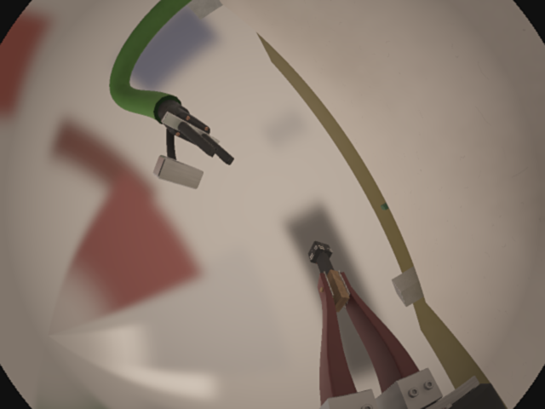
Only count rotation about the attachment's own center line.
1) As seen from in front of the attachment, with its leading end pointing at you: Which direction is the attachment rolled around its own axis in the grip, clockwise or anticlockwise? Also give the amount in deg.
Anticlockwise, 19.0 degrees
